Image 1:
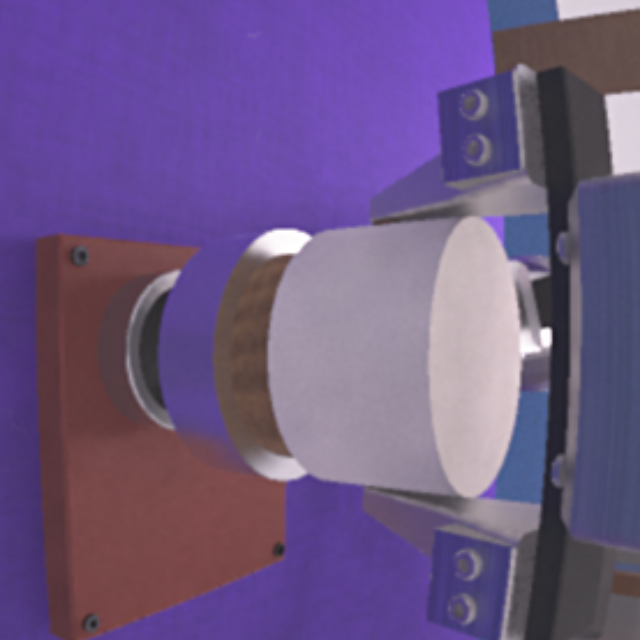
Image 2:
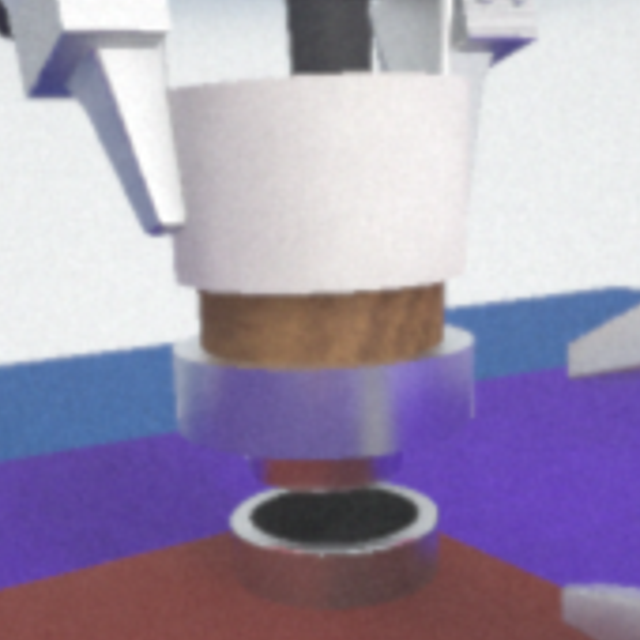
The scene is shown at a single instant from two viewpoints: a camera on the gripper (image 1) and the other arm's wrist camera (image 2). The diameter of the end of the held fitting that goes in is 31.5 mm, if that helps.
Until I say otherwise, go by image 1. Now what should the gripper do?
Shift the held fitting 1.3 mm further from the camera. Then slide it straight in.
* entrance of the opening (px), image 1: (187, 350)
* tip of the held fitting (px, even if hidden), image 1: (210, 354)
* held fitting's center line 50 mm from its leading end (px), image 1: (387, 356)
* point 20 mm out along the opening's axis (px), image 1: (246, 351)
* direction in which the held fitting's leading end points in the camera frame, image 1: [-0.72, -0.01, 0.69]
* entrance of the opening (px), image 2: (334, 512)
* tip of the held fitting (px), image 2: (325, 468)
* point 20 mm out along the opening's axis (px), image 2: (331, 418)
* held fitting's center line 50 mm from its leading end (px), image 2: (318, 213)
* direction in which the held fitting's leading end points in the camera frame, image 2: [0.04, 0.95, 0.32]
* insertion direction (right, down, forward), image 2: [0.05, 0.95, 0.32]
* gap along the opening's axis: 9.3 mm
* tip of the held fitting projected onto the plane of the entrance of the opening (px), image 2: (327, 511)
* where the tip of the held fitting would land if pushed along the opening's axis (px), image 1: (184, 353)
